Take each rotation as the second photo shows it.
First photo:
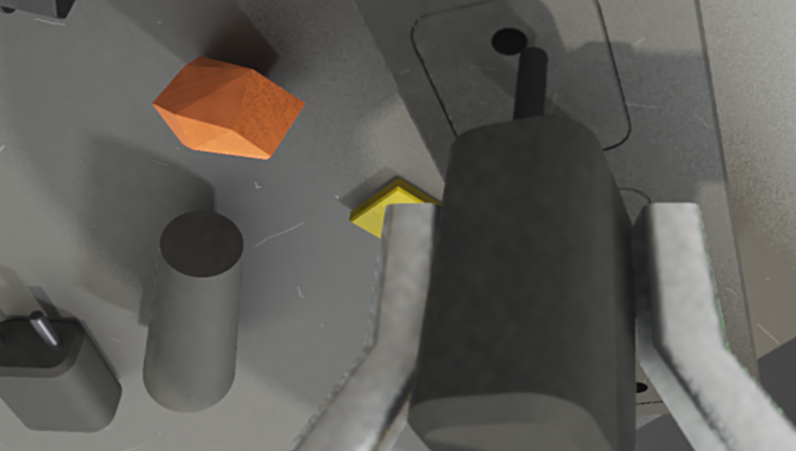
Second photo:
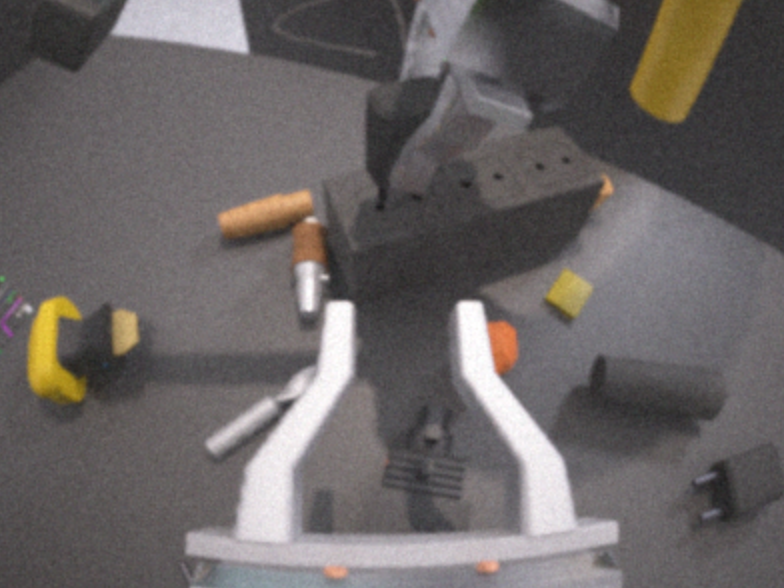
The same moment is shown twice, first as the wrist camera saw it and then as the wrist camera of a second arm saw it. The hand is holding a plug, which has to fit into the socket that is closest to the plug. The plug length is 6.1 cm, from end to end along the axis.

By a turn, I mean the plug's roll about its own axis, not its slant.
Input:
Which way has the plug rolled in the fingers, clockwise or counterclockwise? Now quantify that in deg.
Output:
counterclockwise, 21°
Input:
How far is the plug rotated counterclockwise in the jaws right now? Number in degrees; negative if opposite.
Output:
21
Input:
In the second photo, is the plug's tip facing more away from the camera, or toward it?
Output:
away
